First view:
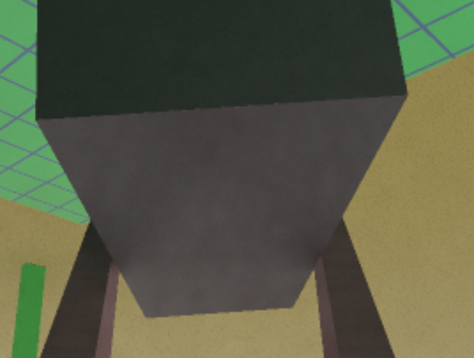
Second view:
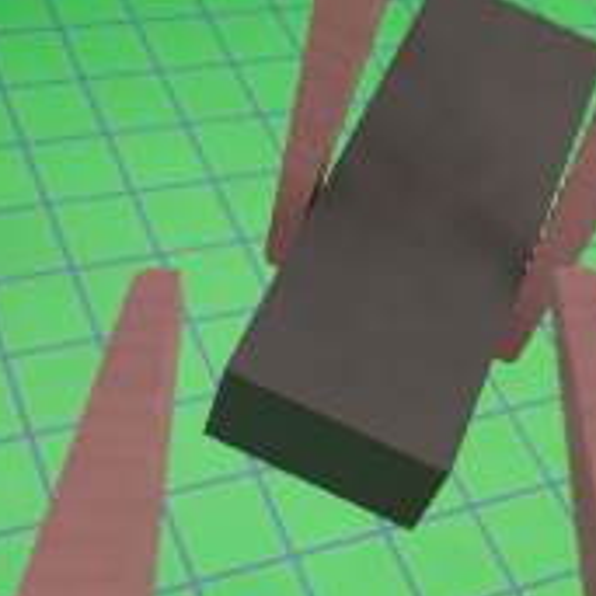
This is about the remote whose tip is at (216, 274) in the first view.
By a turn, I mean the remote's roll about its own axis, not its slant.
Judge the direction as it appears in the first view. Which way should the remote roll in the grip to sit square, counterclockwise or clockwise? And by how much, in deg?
clockwise, 4.0°
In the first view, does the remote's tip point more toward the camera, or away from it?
away
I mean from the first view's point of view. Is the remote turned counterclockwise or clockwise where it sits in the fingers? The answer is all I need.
counterclockwise
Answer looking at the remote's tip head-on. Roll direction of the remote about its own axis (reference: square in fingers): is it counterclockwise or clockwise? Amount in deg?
clockwise, 4.0°
